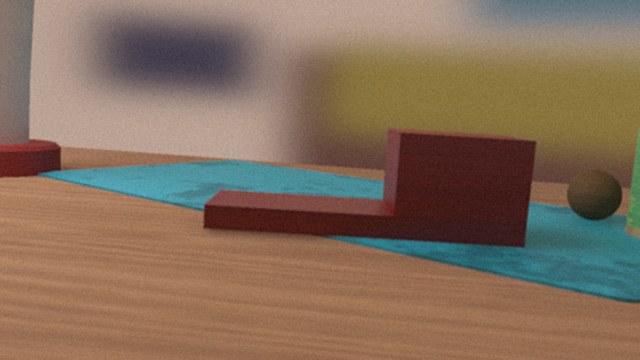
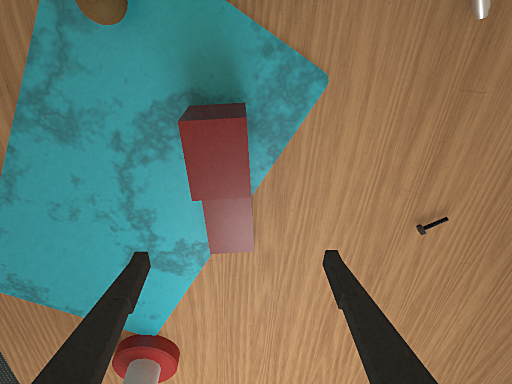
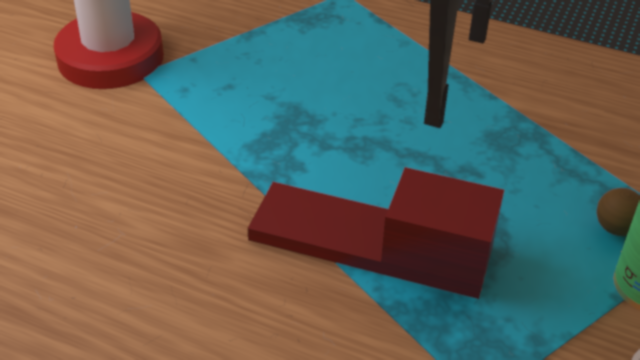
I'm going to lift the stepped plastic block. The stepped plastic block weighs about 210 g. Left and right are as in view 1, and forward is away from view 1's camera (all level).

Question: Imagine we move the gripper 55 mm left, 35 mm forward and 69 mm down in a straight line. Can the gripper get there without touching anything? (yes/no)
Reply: yes
